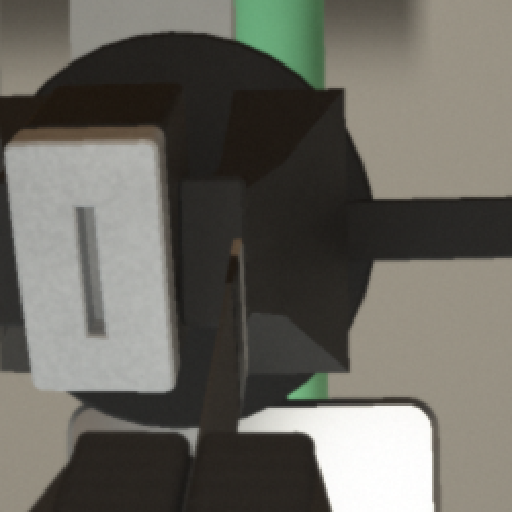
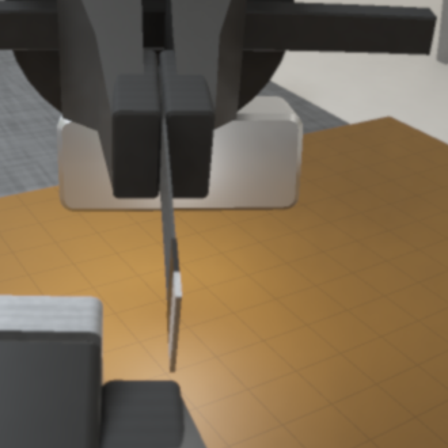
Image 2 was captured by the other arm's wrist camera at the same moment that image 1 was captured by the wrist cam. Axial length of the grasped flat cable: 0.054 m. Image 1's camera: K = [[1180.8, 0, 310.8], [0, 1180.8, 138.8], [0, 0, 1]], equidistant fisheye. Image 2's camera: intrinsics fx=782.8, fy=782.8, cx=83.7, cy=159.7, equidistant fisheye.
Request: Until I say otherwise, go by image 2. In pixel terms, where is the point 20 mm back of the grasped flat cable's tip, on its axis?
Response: [168, 227]
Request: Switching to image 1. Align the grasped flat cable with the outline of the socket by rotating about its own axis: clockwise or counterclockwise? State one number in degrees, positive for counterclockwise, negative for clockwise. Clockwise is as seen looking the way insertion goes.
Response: 0
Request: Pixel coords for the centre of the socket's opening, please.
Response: [90, 273]
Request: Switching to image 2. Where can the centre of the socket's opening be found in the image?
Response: [32, 383]
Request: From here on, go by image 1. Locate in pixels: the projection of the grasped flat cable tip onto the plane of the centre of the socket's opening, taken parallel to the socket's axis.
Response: [246, 271]
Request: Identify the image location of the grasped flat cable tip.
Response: [241, 302]
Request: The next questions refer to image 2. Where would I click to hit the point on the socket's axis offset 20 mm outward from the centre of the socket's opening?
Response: [45, 263]
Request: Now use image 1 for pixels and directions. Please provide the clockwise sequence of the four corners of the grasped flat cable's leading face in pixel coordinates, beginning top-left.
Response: [234, 238], [241, 238], [248, 363], [240, 363]
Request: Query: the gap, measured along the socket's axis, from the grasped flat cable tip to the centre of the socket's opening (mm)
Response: 7.4
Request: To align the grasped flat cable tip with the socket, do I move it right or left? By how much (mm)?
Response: 15.0 mm left
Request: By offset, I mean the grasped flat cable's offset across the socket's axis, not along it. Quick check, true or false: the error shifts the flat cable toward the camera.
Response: True
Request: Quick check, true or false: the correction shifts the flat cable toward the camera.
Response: False
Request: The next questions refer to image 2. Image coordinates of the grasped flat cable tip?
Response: [175, 336]
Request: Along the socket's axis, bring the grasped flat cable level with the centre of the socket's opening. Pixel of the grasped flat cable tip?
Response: [178, 385]
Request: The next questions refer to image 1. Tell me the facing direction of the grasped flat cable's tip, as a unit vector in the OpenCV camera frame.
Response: [0.02, -0.30, 0.95]
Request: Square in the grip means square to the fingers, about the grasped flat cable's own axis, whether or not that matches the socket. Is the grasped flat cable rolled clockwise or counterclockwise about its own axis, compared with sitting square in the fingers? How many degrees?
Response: 0°
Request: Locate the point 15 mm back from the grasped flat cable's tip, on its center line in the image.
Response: [228, 378]
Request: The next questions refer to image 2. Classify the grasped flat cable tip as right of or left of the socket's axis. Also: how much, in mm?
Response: 16.0 mm right
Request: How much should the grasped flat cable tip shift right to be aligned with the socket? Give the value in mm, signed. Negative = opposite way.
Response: -16.0
